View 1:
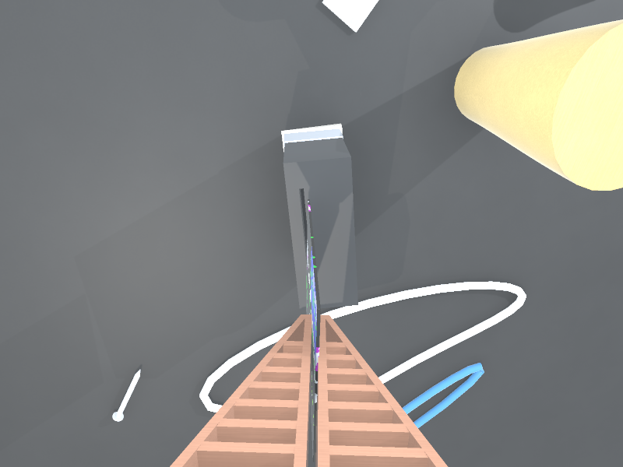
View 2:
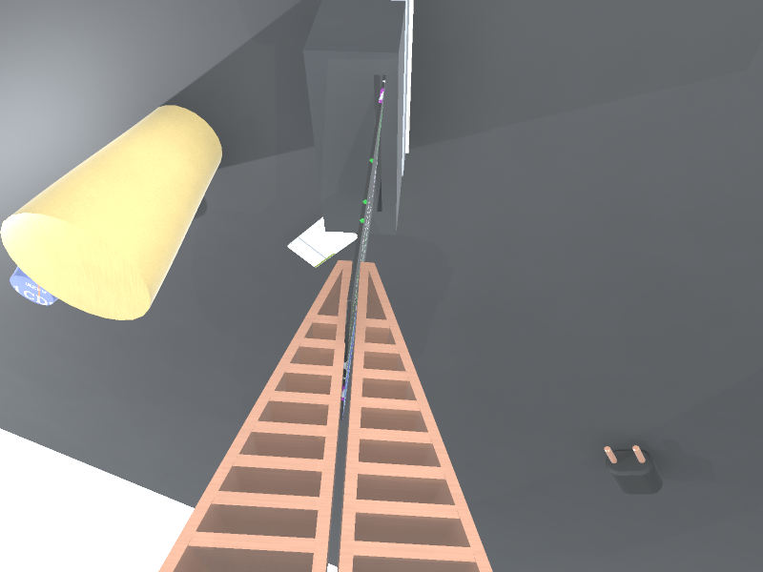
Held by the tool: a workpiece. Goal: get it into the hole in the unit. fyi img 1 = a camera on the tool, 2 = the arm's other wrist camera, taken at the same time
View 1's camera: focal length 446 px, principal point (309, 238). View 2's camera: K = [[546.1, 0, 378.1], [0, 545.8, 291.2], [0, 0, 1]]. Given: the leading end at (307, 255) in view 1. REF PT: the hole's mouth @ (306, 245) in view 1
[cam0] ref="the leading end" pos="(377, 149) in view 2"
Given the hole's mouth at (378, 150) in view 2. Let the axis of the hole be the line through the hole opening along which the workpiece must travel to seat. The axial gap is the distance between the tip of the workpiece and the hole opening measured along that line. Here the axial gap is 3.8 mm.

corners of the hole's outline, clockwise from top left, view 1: (299, 189), (303, 189), (313, 295), (309, 296)
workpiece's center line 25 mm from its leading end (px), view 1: (309, 283)
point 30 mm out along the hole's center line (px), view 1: (309, 278)
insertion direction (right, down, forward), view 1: [-0.03, -0.42, 0.91]
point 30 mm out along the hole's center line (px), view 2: (369, 208)
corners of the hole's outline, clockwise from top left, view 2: (373, 76), (380, 76), (381, 210), (376, 210)
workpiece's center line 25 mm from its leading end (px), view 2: (369, 199)
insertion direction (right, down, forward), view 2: [0.09, -0.76, 0.65]
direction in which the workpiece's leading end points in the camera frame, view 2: [0.09, -0.77, 0.63]
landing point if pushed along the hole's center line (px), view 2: (378, 143)
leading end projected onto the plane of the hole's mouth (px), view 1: (307, 251)
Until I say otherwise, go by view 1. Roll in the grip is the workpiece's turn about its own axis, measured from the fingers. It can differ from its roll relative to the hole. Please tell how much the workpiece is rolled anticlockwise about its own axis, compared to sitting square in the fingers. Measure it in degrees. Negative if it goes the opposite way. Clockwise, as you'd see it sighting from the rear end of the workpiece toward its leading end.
0
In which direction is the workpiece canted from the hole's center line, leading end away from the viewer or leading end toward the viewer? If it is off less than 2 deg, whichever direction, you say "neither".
neither
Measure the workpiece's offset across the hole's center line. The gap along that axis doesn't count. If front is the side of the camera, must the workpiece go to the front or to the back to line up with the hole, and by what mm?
To the front, 3.1 mm.
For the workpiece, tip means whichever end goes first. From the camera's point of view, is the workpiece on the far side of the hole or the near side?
The far side
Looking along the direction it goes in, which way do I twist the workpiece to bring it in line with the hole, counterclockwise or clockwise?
Twist it 6° counterclockwise.
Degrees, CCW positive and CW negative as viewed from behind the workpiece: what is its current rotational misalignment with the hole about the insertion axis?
-6°
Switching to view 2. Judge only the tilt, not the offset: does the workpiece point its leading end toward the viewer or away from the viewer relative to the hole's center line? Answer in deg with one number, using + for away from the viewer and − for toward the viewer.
-1
